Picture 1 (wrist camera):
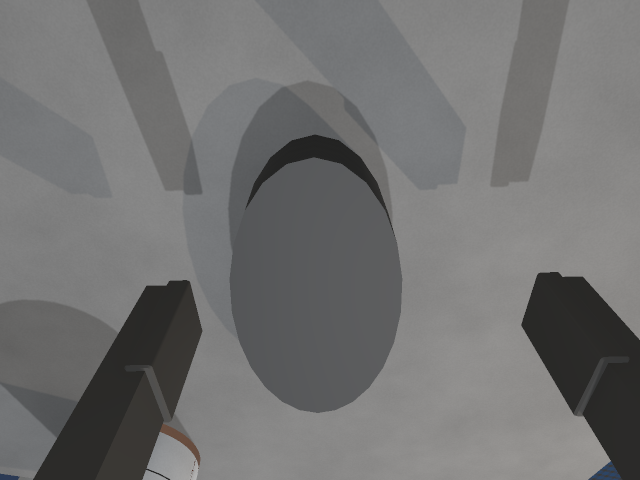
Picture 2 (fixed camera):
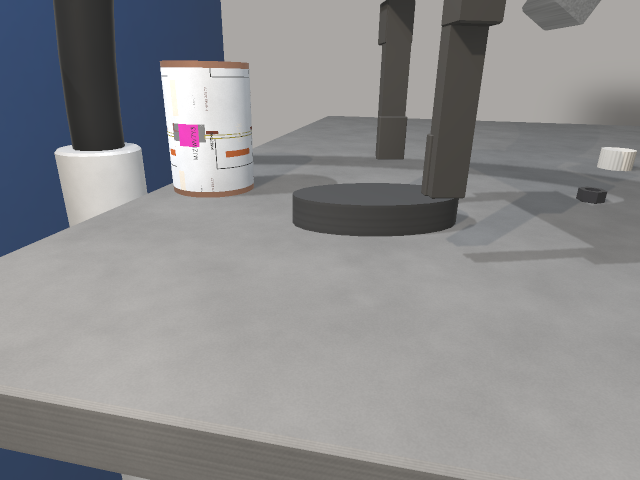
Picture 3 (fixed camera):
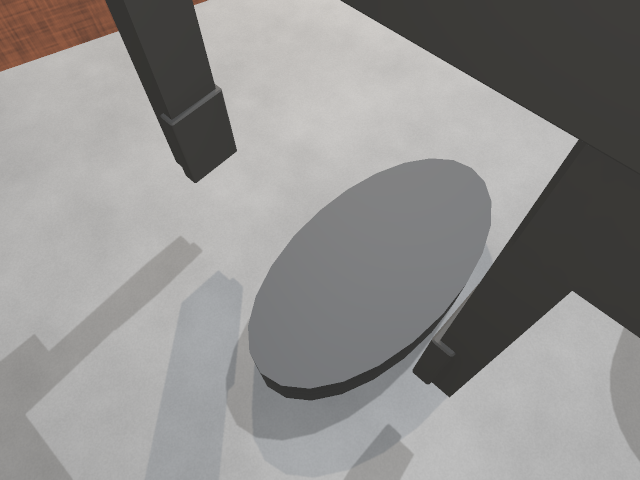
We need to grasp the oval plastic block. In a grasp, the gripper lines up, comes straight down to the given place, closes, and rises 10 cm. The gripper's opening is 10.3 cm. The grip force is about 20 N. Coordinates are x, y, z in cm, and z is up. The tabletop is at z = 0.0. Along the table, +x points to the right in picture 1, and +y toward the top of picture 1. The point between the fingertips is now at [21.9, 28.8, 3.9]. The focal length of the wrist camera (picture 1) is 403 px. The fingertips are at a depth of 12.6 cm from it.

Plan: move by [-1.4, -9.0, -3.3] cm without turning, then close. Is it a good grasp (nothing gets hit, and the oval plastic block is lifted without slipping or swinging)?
No.

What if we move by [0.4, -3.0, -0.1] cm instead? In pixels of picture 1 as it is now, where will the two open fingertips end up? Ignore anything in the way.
[223, 368] and [514, 363]

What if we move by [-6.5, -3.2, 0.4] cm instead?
[21, 384] and [317, 379]
